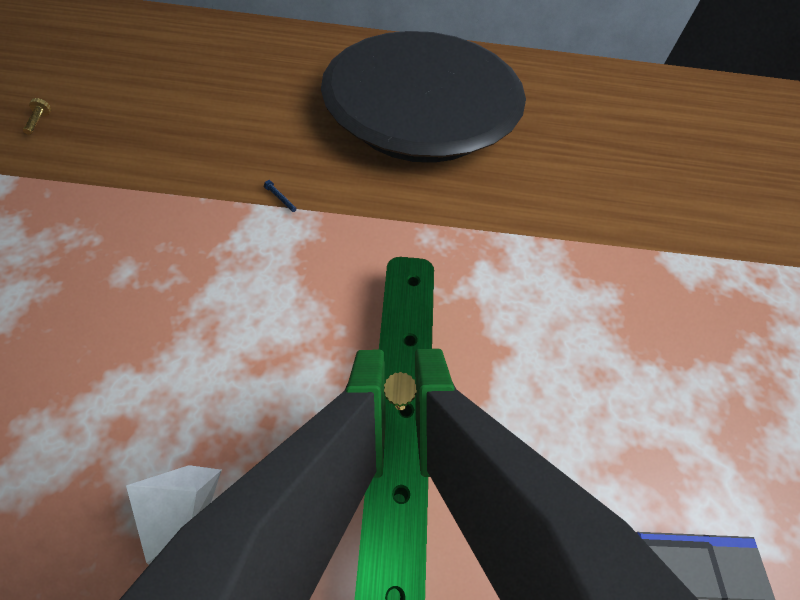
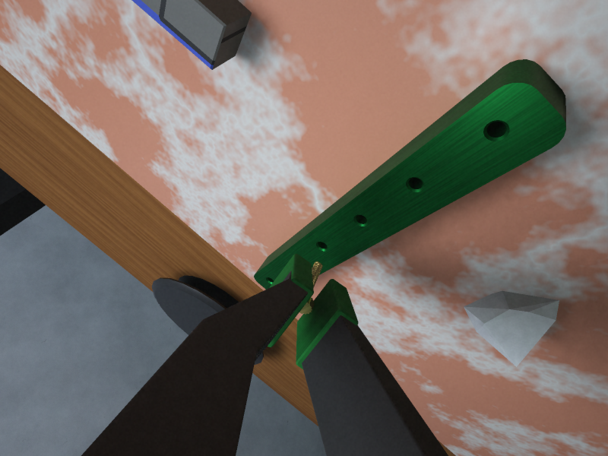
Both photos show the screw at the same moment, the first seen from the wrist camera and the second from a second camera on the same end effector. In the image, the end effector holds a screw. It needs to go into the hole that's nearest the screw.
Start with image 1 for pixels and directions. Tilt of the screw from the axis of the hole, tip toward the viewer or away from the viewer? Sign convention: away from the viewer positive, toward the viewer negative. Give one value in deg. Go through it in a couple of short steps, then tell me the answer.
If it were straight, the screw would be seen about 20° from end-on
It's seen about 12° from end-on
Its rear end leans 20 - 12 = 8° toward the viewer, so its tip points away from the viewer
So: 8

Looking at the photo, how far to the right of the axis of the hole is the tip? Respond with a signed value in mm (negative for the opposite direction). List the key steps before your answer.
Tip at (400,404), hole at (406,409)
Gap along the axis ≈ 10.3 mm
Pushed straight in, it lands at (398,414)
Its miss has a component of 6.2 px to the left
Scale that way ≈ 2.82 px/mm
Offset = 6.2 / 2.82 = 2.2 mm
So: -2.2

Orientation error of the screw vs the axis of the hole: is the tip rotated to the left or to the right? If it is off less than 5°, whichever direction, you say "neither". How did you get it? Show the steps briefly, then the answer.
Tip at (400,404)
20 mm back along its center line: (400,390)
If it were straight, that would be at (404,381)
The difference has a component of 2.5 px to the left
At about 3.38 px/mm, that's 2.5 / 3.38 = 0.7 mm
Its rear end leans asin(0.7 / 20) = 2° that way, so its tip points to the right
So: neither

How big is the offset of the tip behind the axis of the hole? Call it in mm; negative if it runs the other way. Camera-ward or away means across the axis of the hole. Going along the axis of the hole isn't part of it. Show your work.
Image 1: tip at (400,404), hole at (406,409)
Image 2: tip at (318,264), hole at (322,246)
Let g be the gap along the axis, d the offset away from image 1's camera, and s the offset to the right in image 1
s ≈ -2.2 mm
In image 1 it looks 1.3 mm out along the axis: 0.33 g + 0.94 d + 0.02 s = 1.3
In image 2 it looks 7.6 mm out along the axis: 0.8 g + 0.55 d - 0.24 s = 7.6
Solving: g = 10.4 mm, d = -2.2 mm
So: -2.2

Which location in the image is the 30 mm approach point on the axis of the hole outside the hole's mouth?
(413,377)

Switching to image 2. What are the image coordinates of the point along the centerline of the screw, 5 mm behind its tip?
(314,273)

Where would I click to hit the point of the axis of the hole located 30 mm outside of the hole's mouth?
(290,297)

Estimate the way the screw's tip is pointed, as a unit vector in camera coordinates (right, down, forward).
[0.35, -0.63, 0.70]

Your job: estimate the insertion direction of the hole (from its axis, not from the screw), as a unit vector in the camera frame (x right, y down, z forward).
[0.46, -0.65, 0.60]

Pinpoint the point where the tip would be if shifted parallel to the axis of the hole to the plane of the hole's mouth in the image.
(328,248)

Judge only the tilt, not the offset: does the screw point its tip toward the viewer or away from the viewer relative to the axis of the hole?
Away
